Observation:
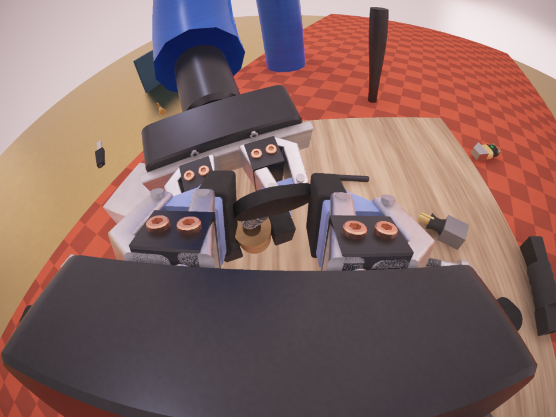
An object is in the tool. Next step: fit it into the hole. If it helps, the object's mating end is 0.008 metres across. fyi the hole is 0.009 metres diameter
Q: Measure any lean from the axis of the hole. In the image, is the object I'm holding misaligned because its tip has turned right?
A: No
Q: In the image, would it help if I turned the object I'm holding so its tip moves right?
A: Yes
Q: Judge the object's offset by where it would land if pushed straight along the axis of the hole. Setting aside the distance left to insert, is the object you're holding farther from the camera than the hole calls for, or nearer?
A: Farther
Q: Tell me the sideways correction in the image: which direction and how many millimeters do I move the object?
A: Right, 0.8 mm
